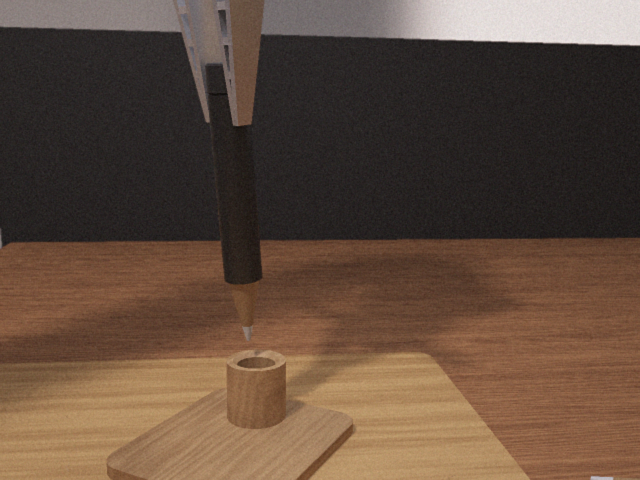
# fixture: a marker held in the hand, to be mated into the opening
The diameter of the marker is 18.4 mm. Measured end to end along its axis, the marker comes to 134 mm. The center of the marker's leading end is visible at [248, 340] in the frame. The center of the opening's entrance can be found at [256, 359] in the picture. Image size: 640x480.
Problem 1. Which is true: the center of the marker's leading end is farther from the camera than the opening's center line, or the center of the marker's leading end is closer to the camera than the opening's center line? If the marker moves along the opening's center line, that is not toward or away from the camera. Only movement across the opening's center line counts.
farther

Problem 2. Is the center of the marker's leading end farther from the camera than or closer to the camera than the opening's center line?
farther

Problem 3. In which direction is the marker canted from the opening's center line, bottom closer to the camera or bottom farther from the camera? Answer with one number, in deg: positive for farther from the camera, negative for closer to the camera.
6.2

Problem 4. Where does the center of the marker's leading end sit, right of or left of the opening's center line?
left

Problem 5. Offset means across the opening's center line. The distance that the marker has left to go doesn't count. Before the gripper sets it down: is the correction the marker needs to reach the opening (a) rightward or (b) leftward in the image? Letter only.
a

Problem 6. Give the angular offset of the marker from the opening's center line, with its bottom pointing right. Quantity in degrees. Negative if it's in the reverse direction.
4.0

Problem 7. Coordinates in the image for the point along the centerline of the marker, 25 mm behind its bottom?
[244, 293]

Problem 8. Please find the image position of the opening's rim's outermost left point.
[237, 360]

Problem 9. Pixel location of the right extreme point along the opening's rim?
[275, 359]

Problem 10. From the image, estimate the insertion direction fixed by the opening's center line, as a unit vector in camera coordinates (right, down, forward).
[-0.01, 0.98, 0.18]

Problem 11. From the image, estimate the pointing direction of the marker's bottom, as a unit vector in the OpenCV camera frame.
[0.04, 0.95, 0.29]

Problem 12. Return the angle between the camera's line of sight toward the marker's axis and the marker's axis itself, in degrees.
64.7

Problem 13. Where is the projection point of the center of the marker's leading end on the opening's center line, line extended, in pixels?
[256, 343]

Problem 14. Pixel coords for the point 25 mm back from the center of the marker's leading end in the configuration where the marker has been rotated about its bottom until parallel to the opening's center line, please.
[248, 291]

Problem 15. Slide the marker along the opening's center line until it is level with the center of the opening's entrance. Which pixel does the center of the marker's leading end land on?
[248, 356]

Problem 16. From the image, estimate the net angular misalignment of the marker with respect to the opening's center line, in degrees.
7.4
